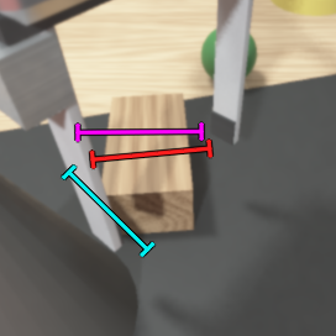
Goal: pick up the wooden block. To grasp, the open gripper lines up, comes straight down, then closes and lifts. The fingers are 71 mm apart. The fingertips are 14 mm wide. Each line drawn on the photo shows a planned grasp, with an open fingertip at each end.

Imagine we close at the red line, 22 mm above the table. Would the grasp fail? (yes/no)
no
